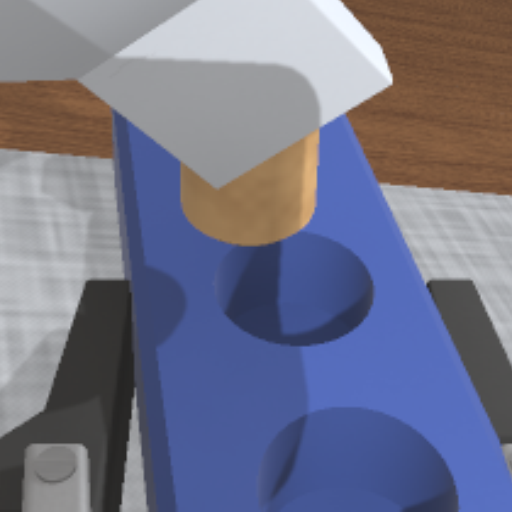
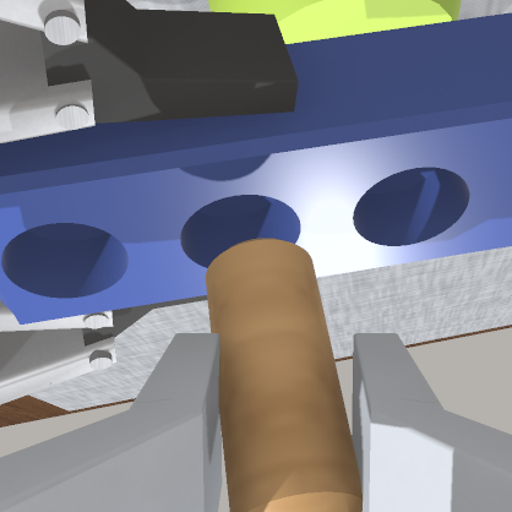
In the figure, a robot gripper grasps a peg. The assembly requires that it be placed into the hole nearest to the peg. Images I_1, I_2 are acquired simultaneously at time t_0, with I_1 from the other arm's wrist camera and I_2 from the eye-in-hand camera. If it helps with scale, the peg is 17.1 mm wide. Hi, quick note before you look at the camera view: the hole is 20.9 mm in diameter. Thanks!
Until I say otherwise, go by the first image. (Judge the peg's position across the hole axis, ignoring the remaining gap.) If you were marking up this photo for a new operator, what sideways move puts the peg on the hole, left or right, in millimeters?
Right, 6.2 mm
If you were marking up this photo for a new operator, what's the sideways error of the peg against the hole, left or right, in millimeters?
Left, 6.2 mm
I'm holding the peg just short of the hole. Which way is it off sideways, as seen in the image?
Left.
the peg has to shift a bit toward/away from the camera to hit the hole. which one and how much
toward, 0.6 mm
